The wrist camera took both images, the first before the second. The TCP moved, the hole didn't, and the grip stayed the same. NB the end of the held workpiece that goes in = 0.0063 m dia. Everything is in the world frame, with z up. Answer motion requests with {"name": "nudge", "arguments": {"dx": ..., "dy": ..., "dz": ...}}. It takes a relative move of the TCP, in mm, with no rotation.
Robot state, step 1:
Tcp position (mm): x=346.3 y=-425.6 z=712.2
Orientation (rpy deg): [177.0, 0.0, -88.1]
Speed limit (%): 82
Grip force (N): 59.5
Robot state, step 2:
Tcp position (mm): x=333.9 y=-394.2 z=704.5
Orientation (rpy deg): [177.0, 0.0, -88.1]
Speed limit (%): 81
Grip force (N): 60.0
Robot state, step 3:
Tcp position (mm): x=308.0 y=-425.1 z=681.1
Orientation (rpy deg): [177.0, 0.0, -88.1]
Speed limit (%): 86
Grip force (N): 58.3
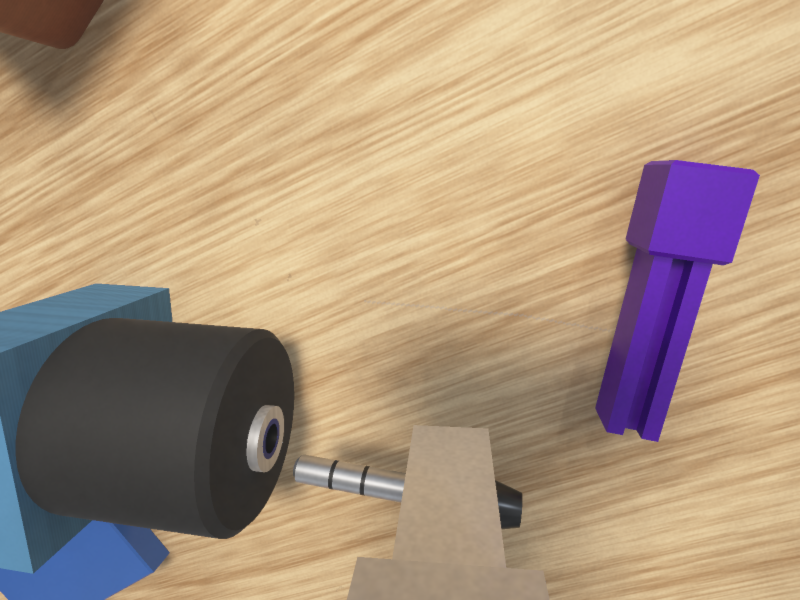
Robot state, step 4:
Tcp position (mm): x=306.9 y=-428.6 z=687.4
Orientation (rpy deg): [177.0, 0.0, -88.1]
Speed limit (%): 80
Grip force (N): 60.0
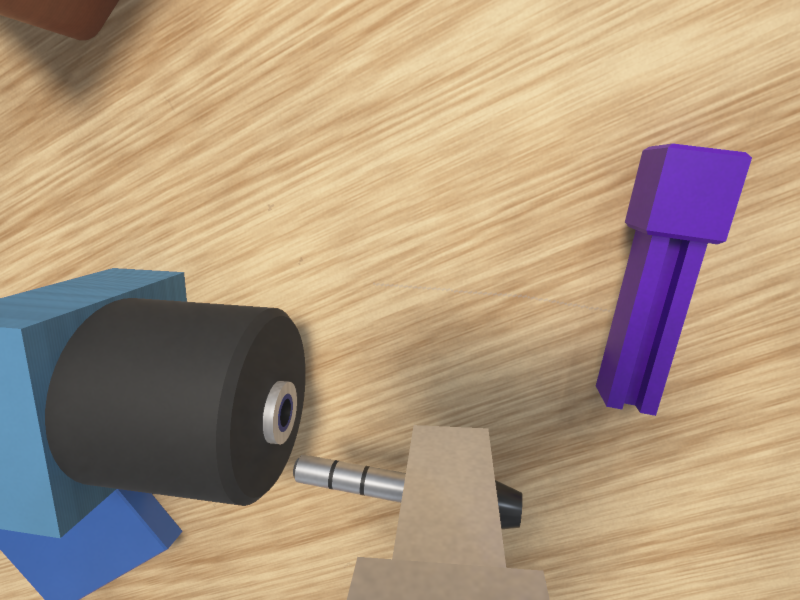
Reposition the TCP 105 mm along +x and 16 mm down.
{"name": "nudge", "arguments": {"dx": 105.0, "dy": 0.0, "dz": -16.0}}
